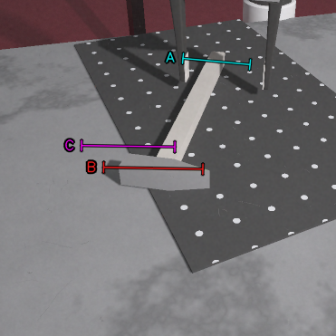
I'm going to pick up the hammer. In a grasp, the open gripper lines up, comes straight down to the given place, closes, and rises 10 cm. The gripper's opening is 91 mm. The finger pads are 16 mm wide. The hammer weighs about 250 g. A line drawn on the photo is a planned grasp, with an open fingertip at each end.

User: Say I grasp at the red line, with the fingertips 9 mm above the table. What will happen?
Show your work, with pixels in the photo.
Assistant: Open fingertips: (103, 167) and (202, 169)
Way in: clear.
The fingers overlap it by 12 mm from their tips.
Width at the pads: 57 mm
Once gripped, the pads press on it about 15° from head-on.
Weight: about 250 g
Center of mass: (165, 158), 15 mm horizontally from the middle of where it's gripped
The pads can hold that.
Answer: It's held firmly, and lifts cleanly.
